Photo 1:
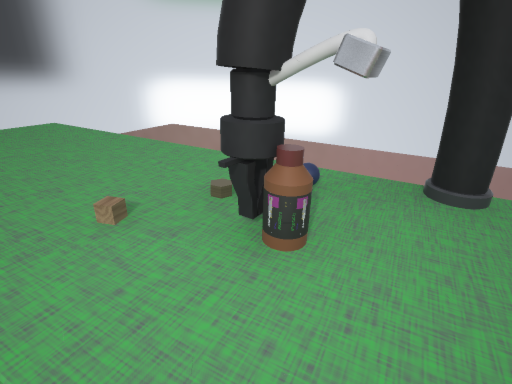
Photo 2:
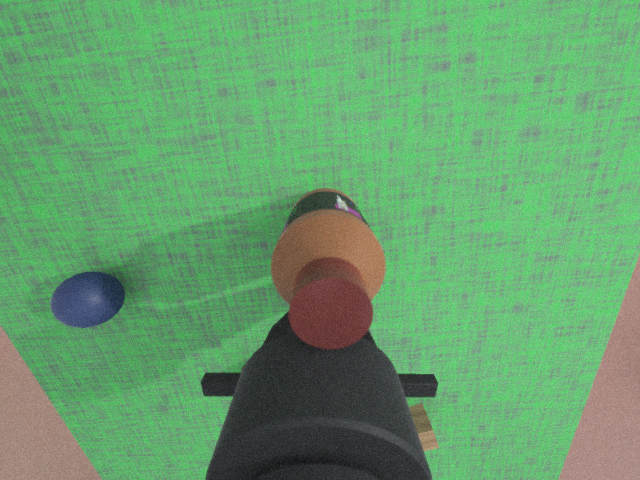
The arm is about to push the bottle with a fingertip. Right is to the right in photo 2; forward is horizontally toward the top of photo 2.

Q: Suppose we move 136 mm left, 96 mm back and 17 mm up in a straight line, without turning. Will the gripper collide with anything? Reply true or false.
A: false
